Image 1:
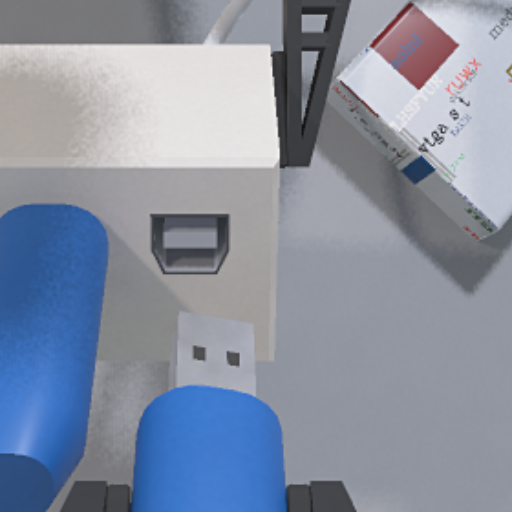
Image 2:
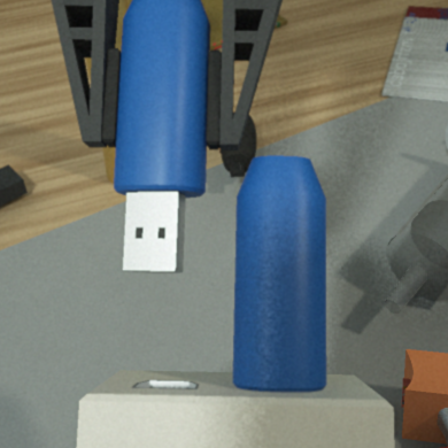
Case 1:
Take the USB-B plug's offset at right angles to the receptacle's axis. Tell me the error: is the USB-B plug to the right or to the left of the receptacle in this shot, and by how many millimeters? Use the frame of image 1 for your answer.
To the right, 2.3 millimeters

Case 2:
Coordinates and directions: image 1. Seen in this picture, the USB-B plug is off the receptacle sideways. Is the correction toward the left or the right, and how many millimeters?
Toward the left, 2.3 mm

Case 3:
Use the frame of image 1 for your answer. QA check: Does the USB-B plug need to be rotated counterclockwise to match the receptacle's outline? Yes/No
Yes
